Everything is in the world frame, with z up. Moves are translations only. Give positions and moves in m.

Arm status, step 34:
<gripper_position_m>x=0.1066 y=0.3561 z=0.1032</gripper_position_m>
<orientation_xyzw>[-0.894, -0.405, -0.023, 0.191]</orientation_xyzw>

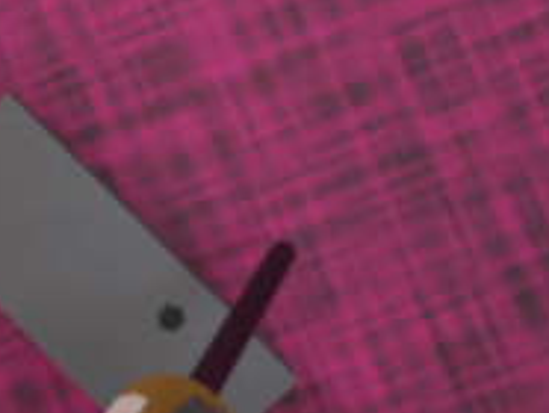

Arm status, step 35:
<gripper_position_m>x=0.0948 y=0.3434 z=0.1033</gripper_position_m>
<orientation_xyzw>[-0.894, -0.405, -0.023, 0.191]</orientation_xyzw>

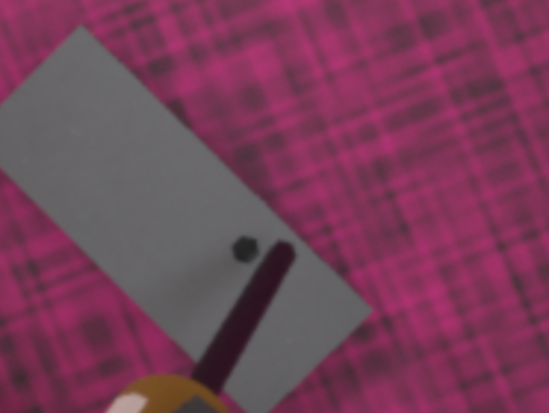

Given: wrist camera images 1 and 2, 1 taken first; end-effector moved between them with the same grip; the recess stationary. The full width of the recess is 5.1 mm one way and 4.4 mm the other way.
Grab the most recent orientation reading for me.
[-0.894, -0.405, -0.023, 0.191]
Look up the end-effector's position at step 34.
x=0.1066 y=0.3561 z=0.1032
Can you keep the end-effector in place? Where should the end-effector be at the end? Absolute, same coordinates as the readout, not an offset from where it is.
x=0.0948 y=0.3434 z=0.1033
